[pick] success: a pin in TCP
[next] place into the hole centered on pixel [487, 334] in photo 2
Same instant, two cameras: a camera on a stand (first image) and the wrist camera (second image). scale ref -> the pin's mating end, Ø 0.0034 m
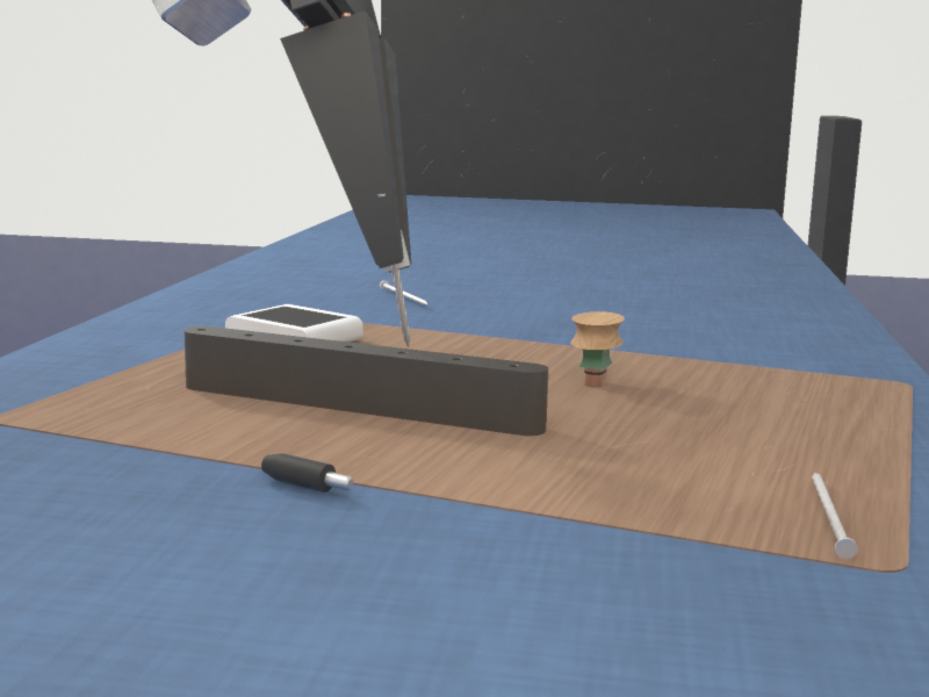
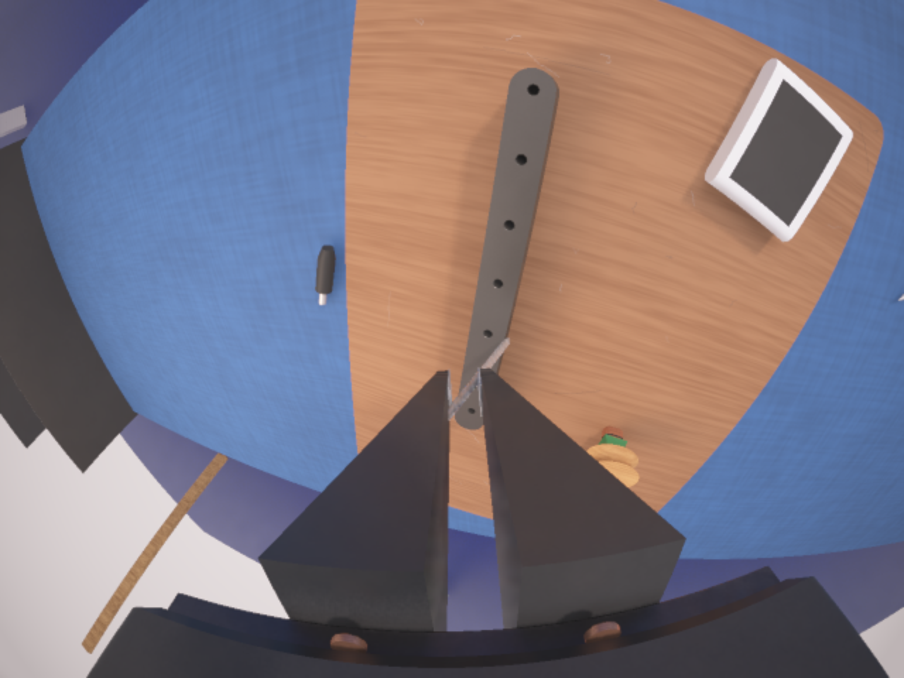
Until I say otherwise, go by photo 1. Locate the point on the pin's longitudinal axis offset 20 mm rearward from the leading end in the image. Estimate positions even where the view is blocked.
(402, 308)
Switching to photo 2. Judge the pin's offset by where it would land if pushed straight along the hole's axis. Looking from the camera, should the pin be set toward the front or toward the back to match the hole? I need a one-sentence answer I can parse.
It should be set toward the back.
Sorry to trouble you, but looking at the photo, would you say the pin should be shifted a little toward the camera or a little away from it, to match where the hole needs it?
away
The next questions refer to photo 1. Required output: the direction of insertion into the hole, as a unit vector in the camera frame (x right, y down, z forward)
[-0.02, 0.97, 0.23]
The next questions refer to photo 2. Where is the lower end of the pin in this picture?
(509, 337)
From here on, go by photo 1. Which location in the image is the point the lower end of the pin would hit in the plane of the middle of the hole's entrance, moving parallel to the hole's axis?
(408, 347)
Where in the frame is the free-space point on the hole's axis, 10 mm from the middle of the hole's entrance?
(402, 332)
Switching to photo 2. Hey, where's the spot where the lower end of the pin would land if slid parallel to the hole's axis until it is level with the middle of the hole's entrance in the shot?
(509, 337)
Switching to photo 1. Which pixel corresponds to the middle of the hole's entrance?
(402, 352)
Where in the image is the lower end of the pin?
(408, 347)
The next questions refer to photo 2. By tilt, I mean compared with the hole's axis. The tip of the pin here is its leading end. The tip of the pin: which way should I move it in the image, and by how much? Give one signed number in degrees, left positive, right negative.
11°
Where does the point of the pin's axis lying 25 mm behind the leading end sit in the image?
(490, 362)
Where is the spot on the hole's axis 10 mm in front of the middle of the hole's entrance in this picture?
(483, 346)
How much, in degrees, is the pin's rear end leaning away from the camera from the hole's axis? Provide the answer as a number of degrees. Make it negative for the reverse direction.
-5
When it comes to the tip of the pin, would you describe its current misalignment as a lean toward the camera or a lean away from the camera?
Away
